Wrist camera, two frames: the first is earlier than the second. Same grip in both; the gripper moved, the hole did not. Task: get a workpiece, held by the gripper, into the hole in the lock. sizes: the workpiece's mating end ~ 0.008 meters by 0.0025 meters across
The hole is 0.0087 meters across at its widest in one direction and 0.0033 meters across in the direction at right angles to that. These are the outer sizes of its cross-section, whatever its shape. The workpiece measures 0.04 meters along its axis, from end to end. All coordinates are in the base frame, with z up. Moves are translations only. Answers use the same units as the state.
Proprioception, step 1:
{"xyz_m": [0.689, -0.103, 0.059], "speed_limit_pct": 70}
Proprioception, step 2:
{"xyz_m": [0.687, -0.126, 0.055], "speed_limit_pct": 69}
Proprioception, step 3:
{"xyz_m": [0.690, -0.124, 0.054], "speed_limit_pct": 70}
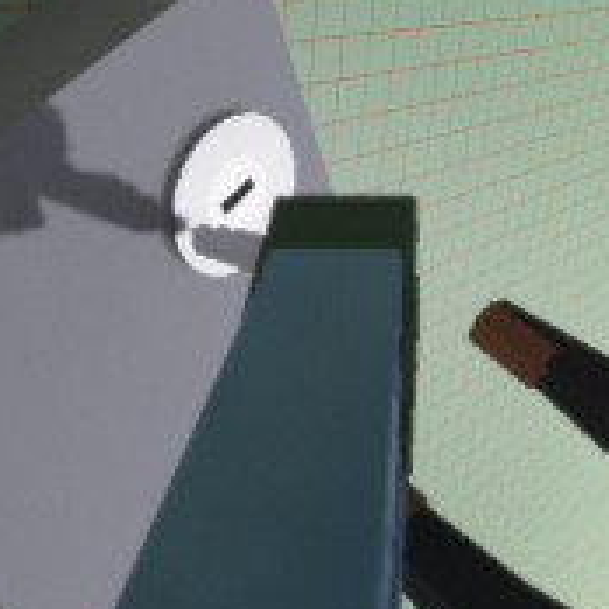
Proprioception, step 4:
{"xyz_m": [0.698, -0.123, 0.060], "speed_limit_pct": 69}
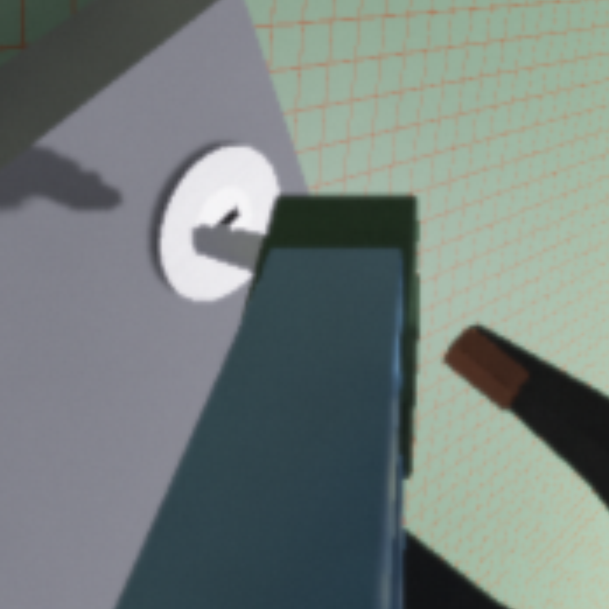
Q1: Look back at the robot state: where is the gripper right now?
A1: [0.698, -0.123, 0.060]
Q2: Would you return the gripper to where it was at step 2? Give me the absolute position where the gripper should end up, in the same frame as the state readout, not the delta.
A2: [0.687, -0.126, 0.055]
